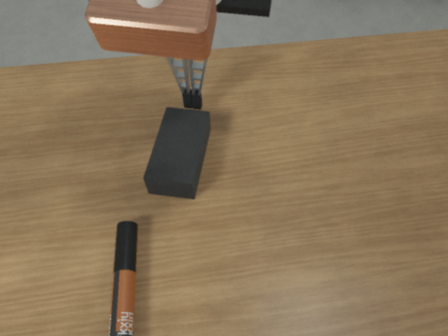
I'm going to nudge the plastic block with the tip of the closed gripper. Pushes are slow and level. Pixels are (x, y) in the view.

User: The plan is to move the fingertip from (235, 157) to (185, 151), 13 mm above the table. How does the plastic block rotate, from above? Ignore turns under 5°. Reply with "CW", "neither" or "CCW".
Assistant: neither
